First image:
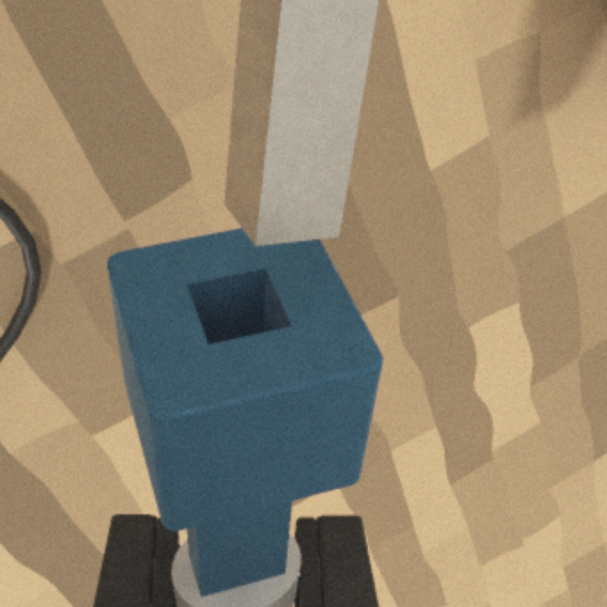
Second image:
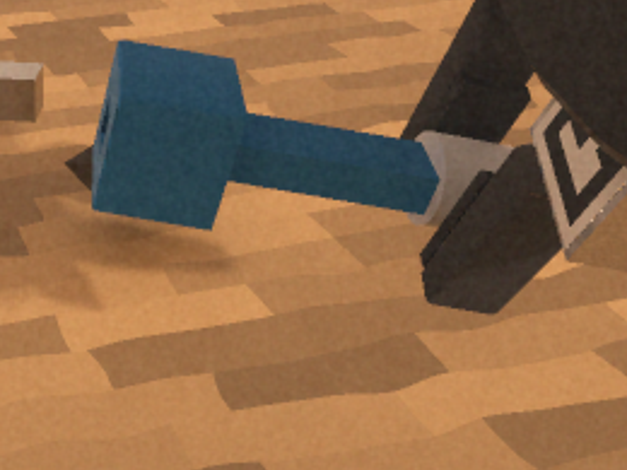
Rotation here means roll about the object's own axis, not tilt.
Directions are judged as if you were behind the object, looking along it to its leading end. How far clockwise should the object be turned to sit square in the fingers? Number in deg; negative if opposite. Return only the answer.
-16.8

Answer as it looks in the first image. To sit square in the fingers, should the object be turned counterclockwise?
No

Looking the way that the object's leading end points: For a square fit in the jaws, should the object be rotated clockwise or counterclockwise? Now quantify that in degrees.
16.8 degrees counterclockwise
